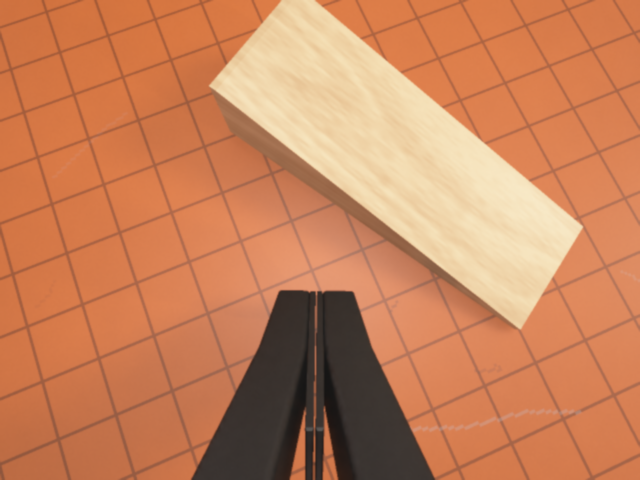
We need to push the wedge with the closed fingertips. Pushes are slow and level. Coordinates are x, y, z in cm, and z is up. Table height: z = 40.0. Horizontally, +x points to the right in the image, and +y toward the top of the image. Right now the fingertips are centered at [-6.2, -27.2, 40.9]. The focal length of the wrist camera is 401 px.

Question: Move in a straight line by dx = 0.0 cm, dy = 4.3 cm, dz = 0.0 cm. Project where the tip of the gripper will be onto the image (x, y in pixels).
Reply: [315, 148]

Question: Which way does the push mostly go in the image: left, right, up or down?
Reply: up

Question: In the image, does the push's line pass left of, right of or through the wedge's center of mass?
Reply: Left of it

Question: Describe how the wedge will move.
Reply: It slides, and turns clockwise by about 15° (seen from above).
